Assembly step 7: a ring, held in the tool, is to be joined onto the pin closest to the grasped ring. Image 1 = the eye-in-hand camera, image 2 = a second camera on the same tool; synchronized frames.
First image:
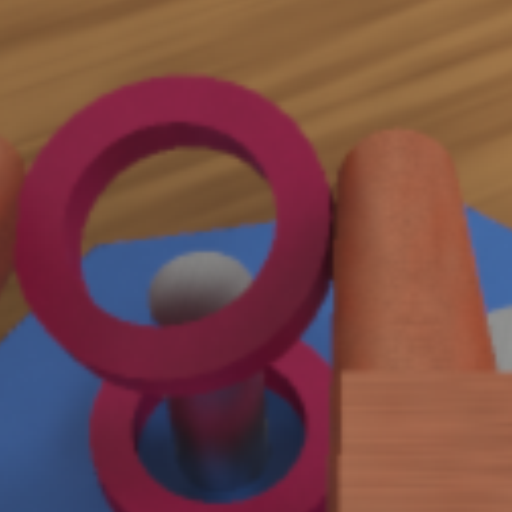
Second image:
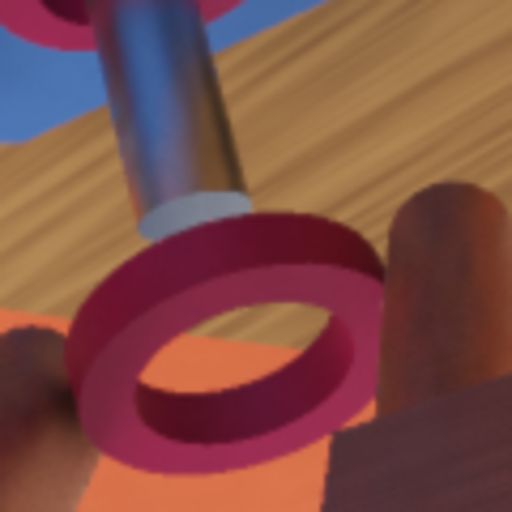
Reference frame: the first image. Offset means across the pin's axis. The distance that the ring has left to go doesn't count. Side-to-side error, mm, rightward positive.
-1 mm

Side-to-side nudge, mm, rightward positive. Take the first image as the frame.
1 mm

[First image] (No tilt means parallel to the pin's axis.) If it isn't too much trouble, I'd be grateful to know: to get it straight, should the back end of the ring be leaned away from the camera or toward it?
Away

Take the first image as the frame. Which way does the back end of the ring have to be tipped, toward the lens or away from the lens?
Away from the lens

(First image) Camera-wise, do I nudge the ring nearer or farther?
farther

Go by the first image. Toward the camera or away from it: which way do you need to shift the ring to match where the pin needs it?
Away

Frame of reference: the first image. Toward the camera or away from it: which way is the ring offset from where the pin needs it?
Toward

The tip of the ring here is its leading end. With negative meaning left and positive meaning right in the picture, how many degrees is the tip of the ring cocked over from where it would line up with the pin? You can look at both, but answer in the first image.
10°
